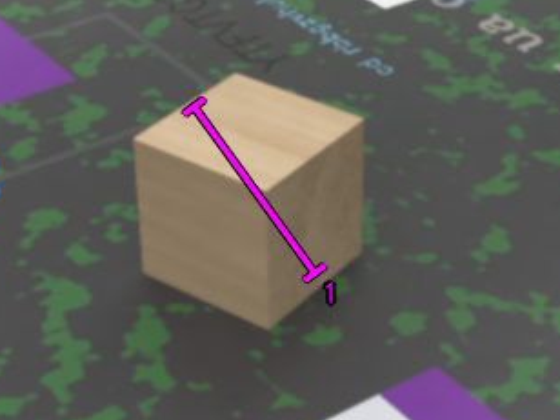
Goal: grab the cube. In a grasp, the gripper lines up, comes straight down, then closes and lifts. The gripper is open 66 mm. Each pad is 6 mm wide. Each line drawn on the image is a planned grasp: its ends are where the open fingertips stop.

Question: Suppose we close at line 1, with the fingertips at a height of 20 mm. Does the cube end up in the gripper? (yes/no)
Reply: yes
